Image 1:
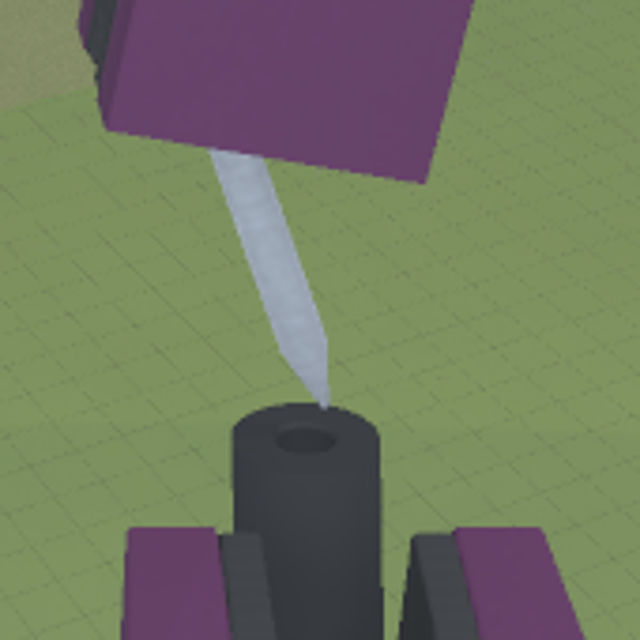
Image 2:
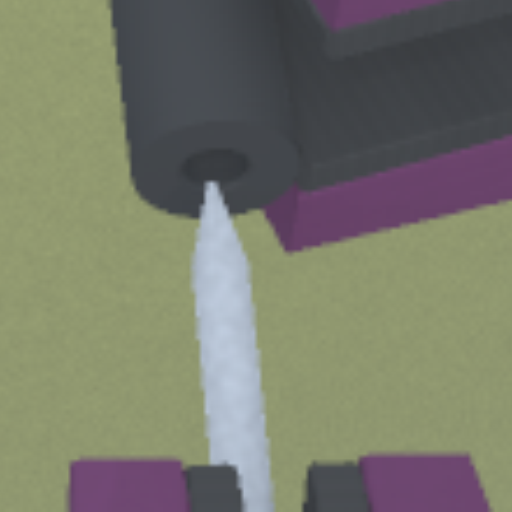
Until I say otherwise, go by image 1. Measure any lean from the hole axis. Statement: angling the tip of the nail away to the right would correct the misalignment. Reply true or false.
false

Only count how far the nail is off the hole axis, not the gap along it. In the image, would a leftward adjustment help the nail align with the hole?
Yes

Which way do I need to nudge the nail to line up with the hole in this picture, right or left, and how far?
Left, 1.2 mm

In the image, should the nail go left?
Yes

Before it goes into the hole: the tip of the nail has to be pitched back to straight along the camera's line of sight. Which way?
Toward the lens

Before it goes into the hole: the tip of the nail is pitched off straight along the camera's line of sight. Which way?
Away from the lens

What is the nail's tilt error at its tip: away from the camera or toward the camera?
The tip is off by 3° away from the camera.

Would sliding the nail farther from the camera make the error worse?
Yes
